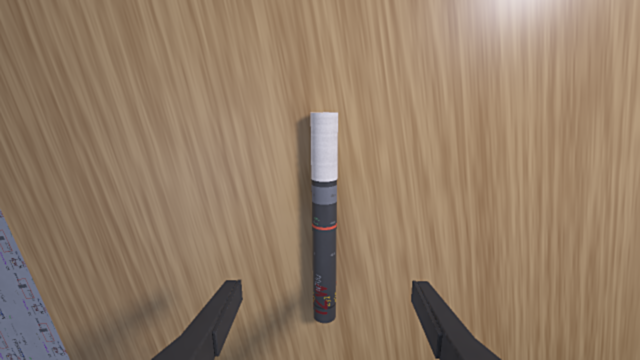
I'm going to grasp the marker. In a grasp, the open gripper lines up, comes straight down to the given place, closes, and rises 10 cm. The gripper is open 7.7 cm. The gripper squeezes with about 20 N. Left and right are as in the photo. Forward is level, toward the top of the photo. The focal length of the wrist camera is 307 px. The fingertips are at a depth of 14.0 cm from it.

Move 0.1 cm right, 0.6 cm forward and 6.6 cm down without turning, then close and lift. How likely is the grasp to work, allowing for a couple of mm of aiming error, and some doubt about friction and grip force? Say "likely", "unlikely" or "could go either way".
likely

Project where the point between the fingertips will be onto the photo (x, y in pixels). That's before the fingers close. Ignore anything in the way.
[327, 221]

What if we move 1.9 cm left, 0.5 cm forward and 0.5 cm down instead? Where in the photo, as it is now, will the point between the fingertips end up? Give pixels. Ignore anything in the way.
[286, 274]

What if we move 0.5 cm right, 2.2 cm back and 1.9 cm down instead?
[335, 304]

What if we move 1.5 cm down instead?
[326, 271]

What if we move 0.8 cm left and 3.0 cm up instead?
[304, 338]

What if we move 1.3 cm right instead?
[355, 290]

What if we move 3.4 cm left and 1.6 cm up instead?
[242, 312]

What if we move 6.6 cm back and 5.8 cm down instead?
[325, 324]
